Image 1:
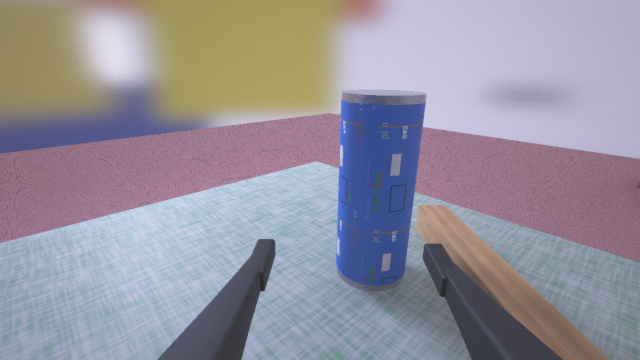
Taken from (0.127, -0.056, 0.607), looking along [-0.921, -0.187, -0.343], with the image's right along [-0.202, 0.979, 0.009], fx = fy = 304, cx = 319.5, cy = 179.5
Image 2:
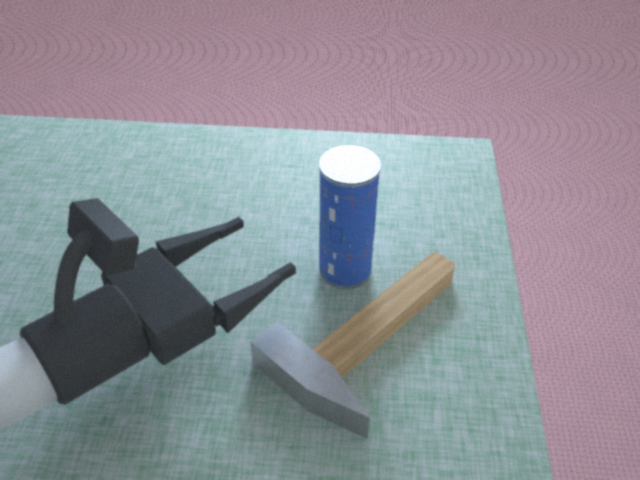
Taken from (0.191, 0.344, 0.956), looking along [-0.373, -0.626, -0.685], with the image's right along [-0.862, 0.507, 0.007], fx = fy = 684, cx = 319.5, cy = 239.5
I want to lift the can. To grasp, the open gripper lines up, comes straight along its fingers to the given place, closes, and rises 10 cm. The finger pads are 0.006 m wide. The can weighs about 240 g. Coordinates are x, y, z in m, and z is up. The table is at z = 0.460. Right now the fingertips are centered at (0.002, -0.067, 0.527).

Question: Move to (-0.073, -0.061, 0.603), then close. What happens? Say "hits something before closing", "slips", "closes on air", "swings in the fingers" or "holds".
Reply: closes on air
